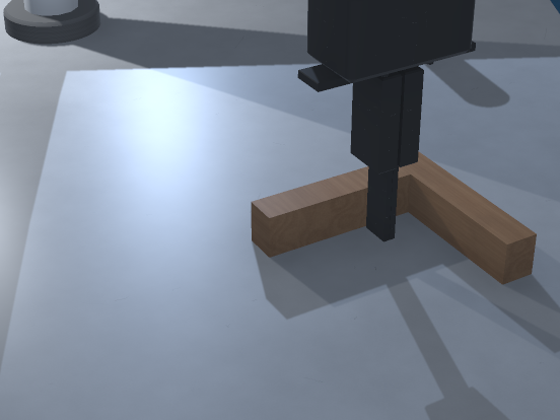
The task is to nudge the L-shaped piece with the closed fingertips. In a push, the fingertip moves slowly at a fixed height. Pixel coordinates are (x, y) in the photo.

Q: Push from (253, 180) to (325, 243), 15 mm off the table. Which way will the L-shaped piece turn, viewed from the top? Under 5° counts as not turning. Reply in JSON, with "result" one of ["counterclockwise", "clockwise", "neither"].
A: {"result": "counterclockwise"}
